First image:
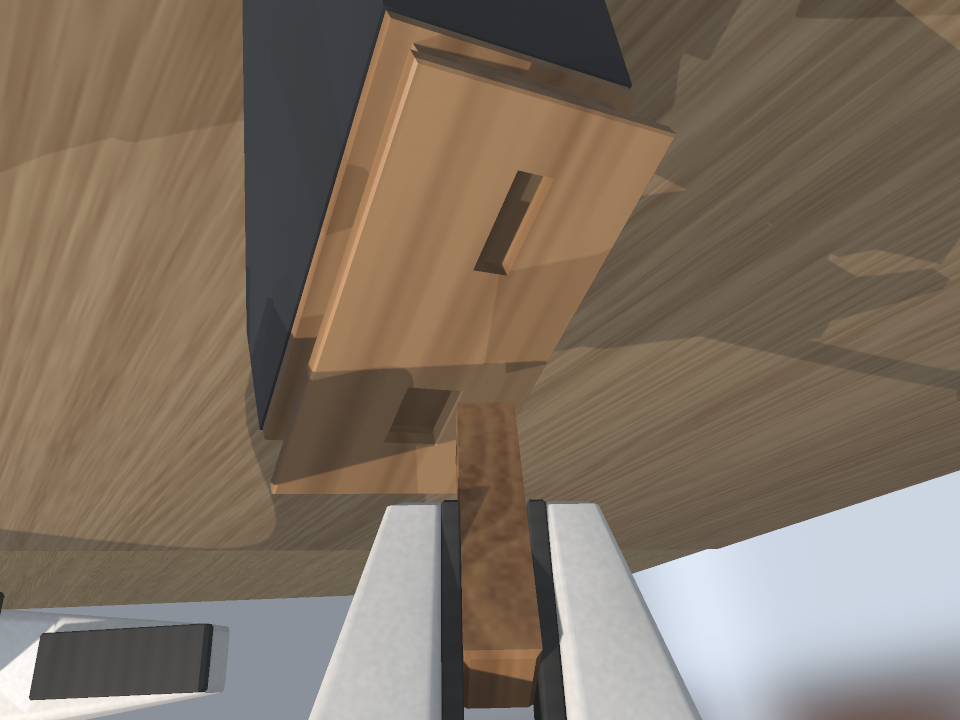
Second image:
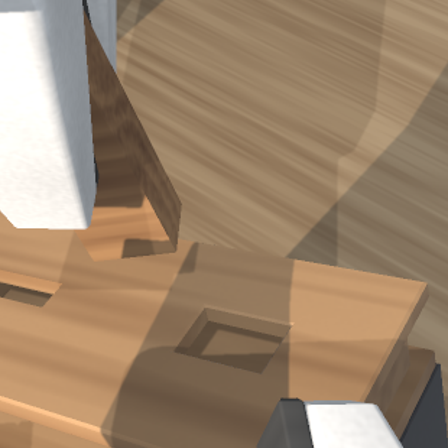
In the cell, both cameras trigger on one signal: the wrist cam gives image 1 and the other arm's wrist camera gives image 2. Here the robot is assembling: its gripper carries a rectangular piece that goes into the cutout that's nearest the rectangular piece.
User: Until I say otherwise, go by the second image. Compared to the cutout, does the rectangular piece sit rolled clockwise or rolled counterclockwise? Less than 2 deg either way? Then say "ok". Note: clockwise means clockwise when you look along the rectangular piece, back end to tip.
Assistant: counterclockwise
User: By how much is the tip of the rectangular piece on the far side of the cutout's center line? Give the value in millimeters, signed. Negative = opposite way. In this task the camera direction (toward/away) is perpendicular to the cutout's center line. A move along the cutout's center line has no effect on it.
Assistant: 8.5
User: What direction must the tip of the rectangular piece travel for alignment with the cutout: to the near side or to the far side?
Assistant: near side
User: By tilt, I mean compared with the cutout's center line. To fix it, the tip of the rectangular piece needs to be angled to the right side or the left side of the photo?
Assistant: It needs to be angled to the left side.
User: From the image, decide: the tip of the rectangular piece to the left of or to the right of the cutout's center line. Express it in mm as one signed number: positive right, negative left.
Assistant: -8.1
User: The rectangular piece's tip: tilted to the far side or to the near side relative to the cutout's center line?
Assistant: far side
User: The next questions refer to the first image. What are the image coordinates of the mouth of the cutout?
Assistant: [422, 418]
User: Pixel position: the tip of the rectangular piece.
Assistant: [483, 428]
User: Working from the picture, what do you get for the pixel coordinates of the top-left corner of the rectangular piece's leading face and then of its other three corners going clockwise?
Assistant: [461, 402], [508, 402], [504, 453], [459, 453]
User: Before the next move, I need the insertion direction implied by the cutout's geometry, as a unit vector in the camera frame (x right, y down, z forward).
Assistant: [-0.30, -0.67, 0.68]
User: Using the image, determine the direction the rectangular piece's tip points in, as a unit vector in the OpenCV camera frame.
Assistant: [-0.04, -0.63, 0.78]
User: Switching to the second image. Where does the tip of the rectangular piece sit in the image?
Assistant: [139, 235]
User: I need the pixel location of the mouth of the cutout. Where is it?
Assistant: [231, 337]
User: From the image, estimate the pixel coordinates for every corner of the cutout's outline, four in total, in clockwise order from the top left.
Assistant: [204, 305], [290, 324], [260, 372], [172, 350]
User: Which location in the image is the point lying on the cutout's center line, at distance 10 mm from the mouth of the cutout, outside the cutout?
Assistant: [217, 277]
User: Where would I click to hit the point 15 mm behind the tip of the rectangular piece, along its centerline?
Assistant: [97, 162]
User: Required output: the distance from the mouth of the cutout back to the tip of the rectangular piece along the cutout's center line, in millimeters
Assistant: 13.1 mm
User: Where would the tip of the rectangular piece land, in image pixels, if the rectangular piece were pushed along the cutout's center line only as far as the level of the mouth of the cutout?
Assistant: [160, 310]
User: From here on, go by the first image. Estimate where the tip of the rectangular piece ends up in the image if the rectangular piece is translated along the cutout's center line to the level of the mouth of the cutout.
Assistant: [457, 366]
